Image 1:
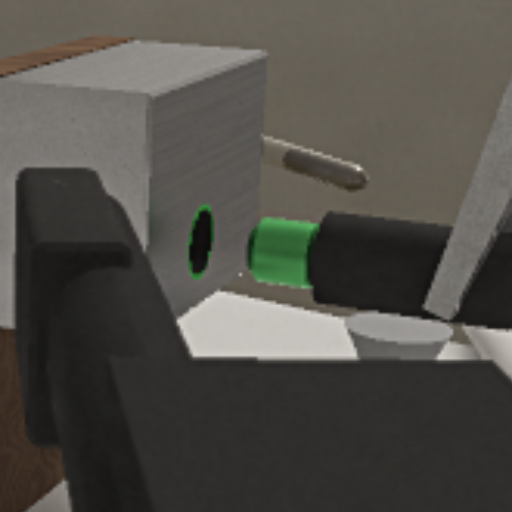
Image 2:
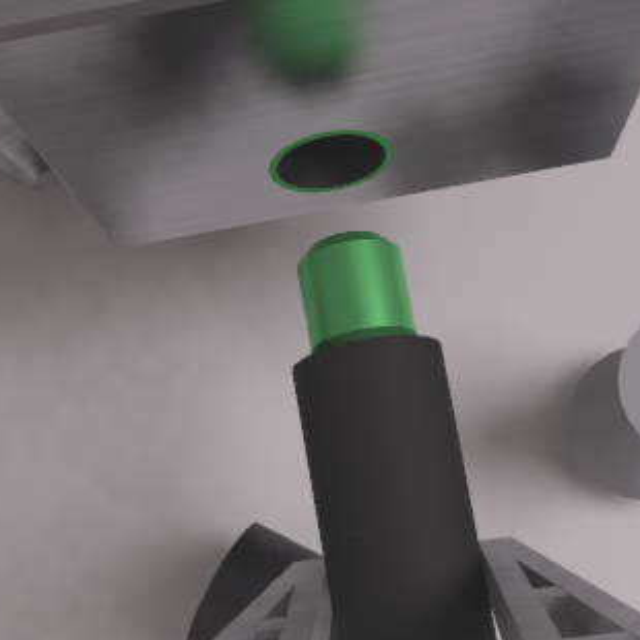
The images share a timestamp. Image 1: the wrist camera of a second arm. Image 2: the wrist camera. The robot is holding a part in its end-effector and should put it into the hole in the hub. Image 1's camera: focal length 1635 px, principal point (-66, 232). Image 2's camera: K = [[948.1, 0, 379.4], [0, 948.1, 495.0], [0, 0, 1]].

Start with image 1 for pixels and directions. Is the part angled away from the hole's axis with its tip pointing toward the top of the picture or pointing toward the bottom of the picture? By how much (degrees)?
0°
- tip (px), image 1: (253, 248)
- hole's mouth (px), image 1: (201, 241)
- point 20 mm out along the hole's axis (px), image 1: (300, 255)
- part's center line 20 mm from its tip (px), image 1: (355, 261)
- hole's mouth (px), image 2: (331, 163)
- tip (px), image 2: (346, 246)
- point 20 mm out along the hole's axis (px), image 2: (360, 322)
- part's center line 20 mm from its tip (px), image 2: (375, 409)
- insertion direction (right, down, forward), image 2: [-0.18, -0.98, 0.12]
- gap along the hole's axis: 11 mm
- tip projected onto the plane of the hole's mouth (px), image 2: (331, 162)
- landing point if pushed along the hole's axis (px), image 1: (201, 241)
